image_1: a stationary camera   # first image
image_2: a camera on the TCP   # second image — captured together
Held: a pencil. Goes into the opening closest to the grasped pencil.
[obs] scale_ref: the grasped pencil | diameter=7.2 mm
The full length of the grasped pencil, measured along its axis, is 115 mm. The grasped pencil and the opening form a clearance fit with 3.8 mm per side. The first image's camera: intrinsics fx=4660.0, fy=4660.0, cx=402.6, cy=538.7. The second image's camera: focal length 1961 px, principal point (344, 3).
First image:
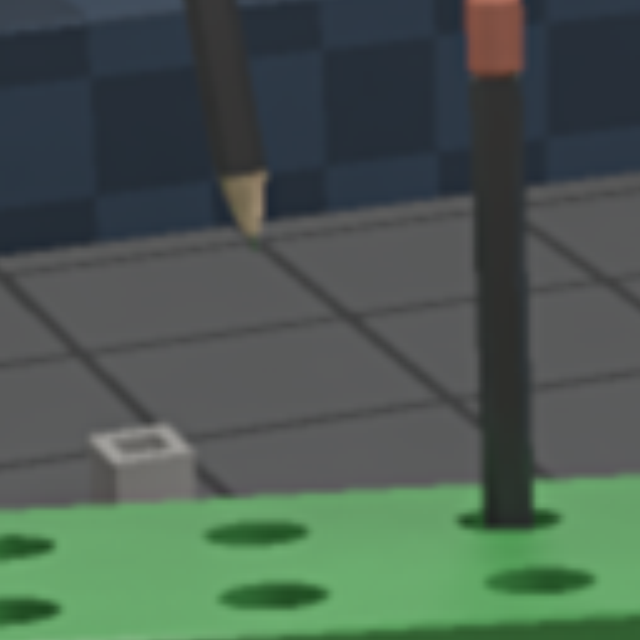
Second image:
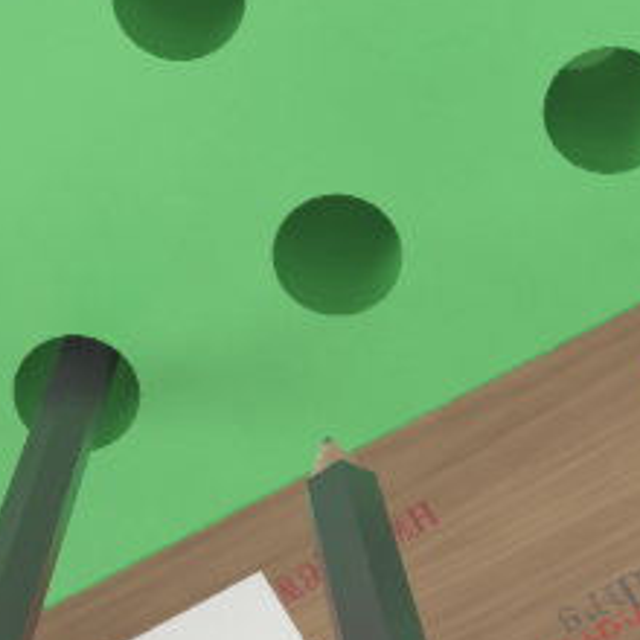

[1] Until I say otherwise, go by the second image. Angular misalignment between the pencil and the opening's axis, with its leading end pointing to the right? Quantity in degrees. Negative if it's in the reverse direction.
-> -9
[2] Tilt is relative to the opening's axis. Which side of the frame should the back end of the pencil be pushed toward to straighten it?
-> Left
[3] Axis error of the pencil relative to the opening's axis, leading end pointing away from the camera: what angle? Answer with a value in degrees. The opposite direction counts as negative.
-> 1
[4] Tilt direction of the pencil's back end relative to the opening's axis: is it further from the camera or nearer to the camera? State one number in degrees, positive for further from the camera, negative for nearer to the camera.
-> -1
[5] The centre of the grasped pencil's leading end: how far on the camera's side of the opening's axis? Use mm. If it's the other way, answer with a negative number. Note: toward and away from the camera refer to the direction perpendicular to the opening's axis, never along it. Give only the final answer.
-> -3.1
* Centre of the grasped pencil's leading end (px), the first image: (255, 252)
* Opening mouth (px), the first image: (256, 533)
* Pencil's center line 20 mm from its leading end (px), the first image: (229, 107)
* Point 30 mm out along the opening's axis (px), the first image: (247, 319)
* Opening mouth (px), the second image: (337, 255)
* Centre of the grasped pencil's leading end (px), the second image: (327, 439)
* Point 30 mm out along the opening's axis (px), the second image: (330, 369)
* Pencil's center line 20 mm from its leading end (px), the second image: (355, 548)
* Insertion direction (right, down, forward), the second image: [0.02, -0.25, 0.97]
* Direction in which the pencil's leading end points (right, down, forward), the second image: [-0.13, -0.25, 0.96]
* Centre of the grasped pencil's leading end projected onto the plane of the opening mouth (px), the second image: (336, 281)
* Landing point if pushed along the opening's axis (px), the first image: (267, 528)
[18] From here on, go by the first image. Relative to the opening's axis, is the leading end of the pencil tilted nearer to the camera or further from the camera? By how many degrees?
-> 4° nearer
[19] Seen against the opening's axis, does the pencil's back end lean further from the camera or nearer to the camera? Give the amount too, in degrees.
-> 4° further
